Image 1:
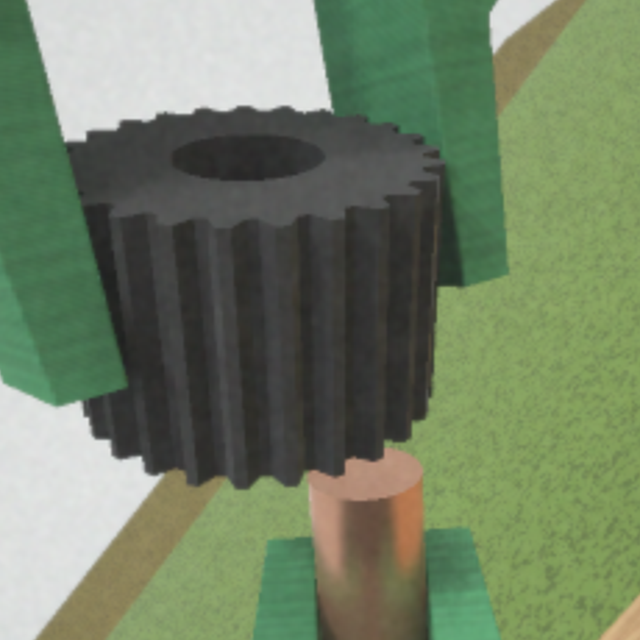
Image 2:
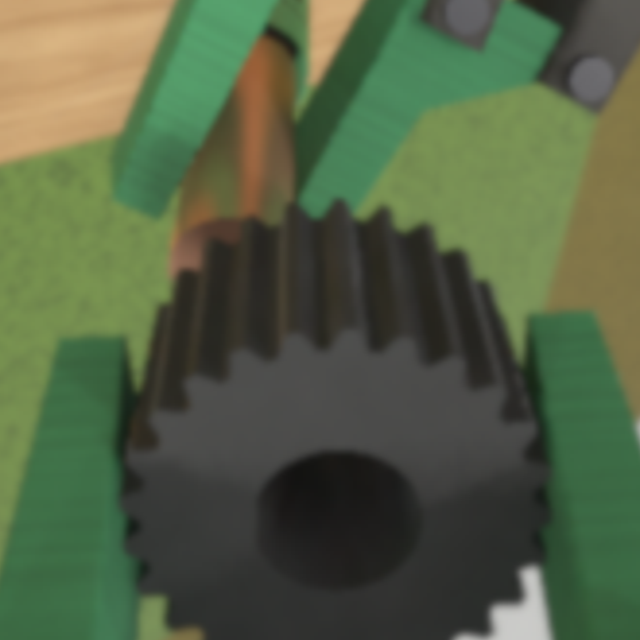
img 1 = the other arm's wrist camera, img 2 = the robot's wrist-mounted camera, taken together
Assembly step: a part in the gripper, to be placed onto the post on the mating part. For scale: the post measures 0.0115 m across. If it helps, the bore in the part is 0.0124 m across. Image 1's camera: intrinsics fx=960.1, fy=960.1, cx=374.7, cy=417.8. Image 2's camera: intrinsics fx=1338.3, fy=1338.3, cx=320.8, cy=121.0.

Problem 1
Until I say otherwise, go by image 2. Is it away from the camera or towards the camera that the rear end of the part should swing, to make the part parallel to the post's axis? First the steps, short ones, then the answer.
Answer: If it were straight, the part would be seen about 40° from end-on
It's seen about 31° from end-on
Its rear end leans 40 - 31 = 9° towards the camera, so its leading end points away from the camera
So: Away

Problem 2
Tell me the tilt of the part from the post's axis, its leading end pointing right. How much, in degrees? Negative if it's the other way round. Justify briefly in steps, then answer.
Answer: Leading end at (329, 363)
20 mm back along its center line: (336, 507)
If it were straight, that would be at (331, 539)
The difference has a component of 3.3 px right
At about 13.51 px/mm, that's 3.3 / 13.51 = 0.2 mm
Its rear end leans asin(0.2 / 20) = 1° that way, so its leading end points left
So: -1

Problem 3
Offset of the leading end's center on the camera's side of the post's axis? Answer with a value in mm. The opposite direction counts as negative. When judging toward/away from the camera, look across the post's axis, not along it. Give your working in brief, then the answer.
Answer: Image 2: leading end at (329, 363), post at (229, 268)
Image 1: leading end at (260, 388), post at (365, 472)
Let g be the gap along the axis, d the offset away from image 2's camera, and s the offset to the right in image 2
s ≈ 9.3 mm
In image 2 it looks 7.5 mm out along the axis: 0.59 g + 0.8 d - 0.05 s = 7.5
In image 1 it looks 8.3 mm out along the axis: 0.89 g + 0.41 d - 0.21 s = 8.3
Solving: g = 10.5 mm, d = 2.2 mm
So: -2.2

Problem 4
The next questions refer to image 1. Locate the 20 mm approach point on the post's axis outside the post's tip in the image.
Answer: (353, 277)

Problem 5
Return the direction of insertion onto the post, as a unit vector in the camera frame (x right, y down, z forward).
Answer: [0.05, 0.91, 0.41]

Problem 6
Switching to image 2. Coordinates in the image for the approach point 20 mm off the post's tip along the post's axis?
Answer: (215, 416)

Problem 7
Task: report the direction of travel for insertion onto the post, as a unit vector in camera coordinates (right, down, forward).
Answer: [0.00, -0.50, 0.87]

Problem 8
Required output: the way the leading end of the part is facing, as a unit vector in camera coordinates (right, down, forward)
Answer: [-0.02, -0.36, 0.93]

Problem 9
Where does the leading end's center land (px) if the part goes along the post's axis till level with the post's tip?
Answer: (328, 289)

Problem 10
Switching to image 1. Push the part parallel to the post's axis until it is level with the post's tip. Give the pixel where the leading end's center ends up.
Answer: (271, 489)

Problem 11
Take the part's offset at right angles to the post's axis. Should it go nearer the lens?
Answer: No
